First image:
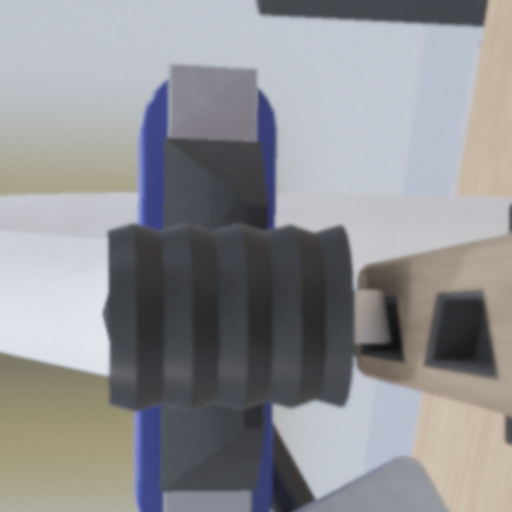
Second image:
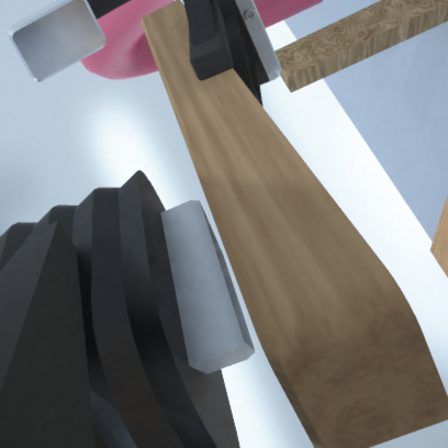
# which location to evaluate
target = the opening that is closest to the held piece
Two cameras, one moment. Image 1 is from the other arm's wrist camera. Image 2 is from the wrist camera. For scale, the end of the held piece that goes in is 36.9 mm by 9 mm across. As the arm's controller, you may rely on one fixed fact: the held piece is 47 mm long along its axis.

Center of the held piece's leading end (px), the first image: (369, 316)
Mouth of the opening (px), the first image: (381, 327)
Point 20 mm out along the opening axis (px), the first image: (272, 325)
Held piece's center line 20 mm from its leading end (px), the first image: (259, 316)
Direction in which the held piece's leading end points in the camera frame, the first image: [0.98, -0.01, 0.20]
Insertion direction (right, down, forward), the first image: [0.98, 0.01, 0.18]
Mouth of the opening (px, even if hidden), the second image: (236, 262)
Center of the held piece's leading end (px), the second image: (227, 278)
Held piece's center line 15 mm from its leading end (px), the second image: (142, 311)
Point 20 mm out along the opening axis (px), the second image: (122, 310)
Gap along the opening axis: 2.3 mm
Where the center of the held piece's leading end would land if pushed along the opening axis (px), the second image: (241, 272)
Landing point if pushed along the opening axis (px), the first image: (381, 316)

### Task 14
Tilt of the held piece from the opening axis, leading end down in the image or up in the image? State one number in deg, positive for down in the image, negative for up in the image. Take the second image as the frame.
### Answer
2

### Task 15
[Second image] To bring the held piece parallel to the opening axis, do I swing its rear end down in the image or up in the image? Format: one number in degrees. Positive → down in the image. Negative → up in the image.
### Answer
2

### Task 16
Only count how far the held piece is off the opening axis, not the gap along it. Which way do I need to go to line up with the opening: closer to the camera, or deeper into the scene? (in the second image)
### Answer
Closer to the camera.

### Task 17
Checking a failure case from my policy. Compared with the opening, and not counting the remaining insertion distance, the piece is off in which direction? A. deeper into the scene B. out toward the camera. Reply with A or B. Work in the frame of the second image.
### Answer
A

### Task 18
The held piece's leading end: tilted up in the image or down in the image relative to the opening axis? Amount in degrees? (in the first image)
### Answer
1° up

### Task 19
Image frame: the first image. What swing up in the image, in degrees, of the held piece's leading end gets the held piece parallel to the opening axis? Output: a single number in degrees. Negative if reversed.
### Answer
-1
